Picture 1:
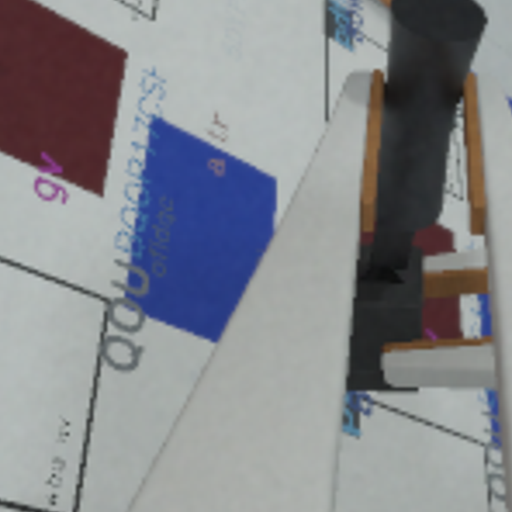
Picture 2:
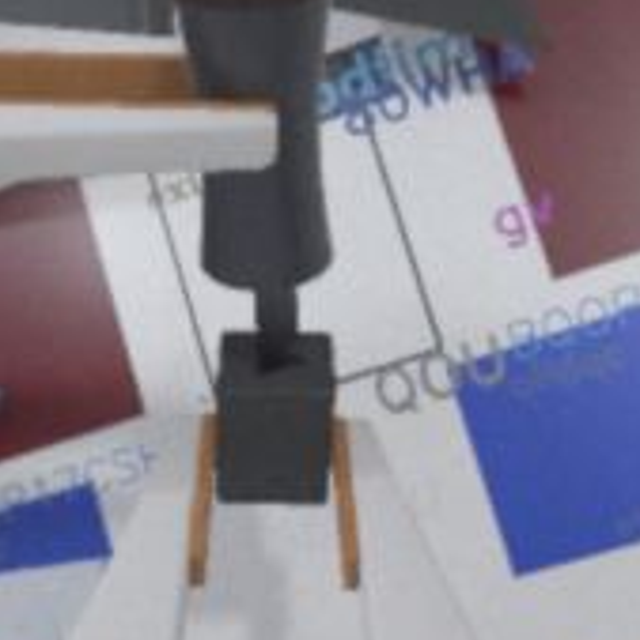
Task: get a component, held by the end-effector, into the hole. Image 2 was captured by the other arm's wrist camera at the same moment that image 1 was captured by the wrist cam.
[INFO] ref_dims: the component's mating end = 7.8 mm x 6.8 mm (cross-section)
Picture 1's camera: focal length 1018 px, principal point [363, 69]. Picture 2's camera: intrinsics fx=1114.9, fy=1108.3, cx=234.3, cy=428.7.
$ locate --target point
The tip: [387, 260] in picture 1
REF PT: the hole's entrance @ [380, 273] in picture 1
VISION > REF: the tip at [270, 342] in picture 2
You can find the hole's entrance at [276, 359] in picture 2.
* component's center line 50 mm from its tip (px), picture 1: [430, 53]
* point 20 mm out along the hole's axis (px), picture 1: [382, 193]
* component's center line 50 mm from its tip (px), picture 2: [255, 44]
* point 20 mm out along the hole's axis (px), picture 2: [280, 250]
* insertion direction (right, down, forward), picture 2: [-0.01, 0.78, 0.63]
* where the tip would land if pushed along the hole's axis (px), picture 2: [270, 364]
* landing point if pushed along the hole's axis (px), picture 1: [387, 276]

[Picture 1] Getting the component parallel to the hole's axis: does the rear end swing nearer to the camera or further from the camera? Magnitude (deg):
further, 4°

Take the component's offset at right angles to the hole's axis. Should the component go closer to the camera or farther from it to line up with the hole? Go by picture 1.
Farther

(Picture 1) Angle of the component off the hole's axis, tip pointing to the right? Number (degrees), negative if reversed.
-8

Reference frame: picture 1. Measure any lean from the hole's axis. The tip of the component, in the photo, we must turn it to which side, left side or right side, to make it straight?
right

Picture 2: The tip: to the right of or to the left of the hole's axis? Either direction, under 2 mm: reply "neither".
neither

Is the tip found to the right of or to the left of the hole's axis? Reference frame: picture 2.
left
